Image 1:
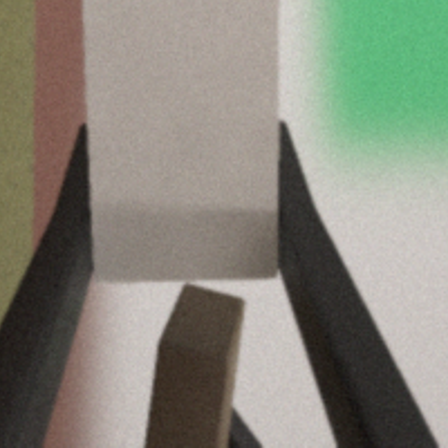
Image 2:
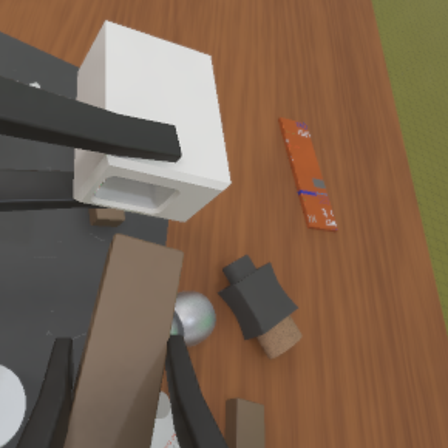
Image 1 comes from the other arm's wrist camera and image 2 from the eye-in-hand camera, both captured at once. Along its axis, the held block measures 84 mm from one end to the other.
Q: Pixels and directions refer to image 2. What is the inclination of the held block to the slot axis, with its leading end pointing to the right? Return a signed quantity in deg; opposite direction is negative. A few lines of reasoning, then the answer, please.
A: Leading end at x=145, y=248
50 mm back along its center line: x=114, y=396
If it were straight, that would be at x=153, y=400
The difference has a component of 39.3 px to the left
At about 3.24 px/mm, that's 39.3 / 3.24 = 12.1 mm
Its back end leans asin(12.1 / 50) = 14° that way, so its leading end points to the right
Final answer: 14

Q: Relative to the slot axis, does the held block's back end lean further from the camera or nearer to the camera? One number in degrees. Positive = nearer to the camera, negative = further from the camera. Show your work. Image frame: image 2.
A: If it were straight, the held block would be seen about 67° from end-on
It's seen about 70° from end-on
Its back end leans 70 - 67 = 3° further from the camera, so its leading end points nearer to the camera
Final answer: -3

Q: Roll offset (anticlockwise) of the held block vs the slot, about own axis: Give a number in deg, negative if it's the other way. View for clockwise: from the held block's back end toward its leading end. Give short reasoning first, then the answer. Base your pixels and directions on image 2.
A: Across its leading end, its midline runs from x=114, y=239 to x=177, y=256
Matched to the slot, that would run from x=116, y=237 to x=174, y=258
So it's rolled about 14° anticlockwise
Final answer: 14

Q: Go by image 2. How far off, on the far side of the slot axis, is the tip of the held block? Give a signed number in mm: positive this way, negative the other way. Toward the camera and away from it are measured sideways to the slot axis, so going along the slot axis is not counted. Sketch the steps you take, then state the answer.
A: Image 2: leading end at x=145, y=248, slot at x=134, y=196
Image 1: leading end at x=205, y=317, slot at x=174, y=219
Let g be the gap along the axis, d the offset away from image 2's camera, and s the offset to the right in image 2
s ≈ 3.2 mm
In image 2 it looks 18.7 mm out along the axis: 0.87 g + 0.49 d = 18.7
In image 1 it looks 6.4 mm across the axis (right is positive): -0.88 d + 0.47 s = 6.4
Solving: g = 24.6 mm, d = -5.6 mm
Final answer: -5.6

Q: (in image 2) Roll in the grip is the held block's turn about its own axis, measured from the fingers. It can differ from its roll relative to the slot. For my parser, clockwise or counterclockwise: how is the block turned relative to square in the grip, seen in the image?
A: clockwise

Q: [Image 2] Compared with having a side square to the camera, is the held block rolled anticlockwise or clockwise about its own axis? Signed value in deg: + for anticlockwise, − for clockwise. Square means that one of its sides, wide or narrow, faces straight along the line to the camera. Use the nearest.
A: -8

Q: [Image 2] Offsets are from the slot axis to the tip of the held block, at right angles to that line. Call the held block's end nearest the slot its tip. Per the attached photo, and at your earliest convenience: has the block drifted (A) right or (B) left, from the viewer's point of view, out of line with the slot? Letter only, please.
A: A
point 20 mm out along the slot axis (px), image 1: x=176, y=300
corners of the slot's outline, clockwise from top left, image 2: x=110, y=177, x=178, y=192, x=156, y=213, x=92, y=200
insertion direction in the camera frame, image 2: [-0.02, -0.84, 0.54]
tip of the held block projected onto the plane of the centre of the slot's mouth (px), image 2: x=142, y=188
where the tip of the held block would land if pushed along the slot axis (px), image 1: x=203, y=218
